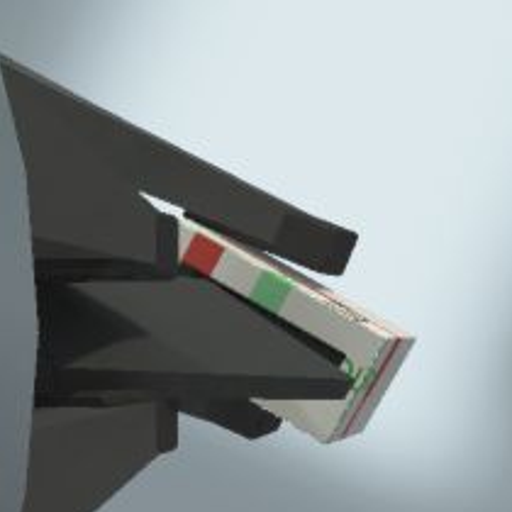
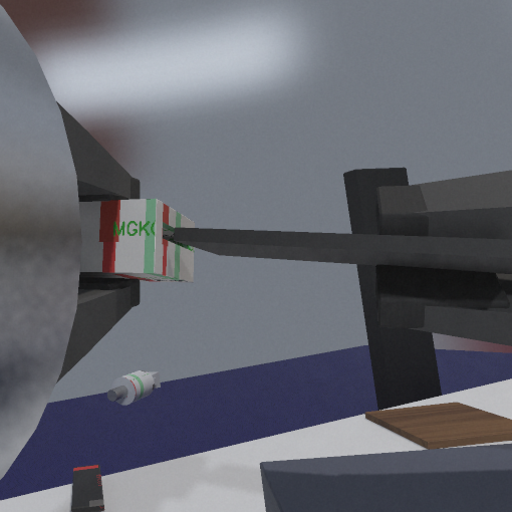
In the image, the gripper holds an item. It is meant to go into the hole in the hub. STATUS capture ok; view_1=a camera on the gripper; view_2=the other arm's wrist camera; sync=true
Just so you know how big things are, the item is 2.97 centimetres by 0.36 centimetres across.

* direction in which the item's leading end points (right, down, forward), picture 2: [-0.81, -0.05, 0.59]
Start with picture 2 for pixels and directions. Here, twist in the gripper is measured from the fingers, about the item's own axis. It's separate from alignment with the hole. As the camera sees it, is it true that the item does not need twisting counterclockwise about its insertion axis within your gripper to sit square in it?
No
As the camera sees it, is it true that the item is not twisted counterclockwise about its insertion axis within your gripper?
Yes
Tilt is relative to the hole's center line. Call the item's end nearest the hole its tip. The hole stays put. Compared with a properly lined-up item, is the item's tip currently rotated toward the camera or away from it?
The tip is rotated 13° away from the camera.
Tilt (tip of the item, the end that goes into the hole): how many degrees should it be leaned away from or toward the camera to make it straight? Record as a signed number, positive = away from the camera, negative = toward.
-13°
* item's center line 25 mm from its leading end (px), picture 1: (192, 331)
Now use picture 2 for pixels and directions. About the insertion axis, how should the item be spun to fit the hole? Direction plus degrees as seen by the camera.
CCW 2°
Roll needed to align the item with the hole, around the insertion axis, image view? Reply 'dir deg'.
ccw 2
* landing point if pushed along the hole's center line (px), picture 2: (182, 242)
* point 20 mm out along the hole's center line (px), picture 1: (222, 316)
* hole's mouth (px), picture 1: (256, 318)
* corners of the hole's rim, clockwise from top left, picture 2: (162, 222), (191, 236), (190, 250), (162, 238)
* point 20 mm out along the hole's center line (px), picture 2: (249, 236)
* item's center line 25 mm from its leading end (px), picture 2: (283, 246)
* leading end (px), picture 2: (197, 242)
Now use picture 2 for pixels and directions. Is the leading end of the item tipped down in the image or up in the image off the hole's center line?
up
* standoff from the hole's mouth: 4.6 mm
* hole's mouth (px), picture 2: (178, 237)
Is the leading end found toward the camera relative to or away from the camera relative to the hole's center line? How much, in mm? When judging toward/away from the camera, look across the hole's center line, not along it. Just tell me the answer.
4.8 mm away
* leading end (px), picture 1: (274, 338)
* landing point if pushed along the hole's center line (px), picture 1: (281, 338)
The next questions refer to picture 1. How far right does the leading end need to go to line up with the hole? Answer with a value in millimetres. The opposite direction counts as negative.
-3.9
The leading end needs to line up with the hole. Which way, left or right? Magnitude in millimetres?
3.9 mm left
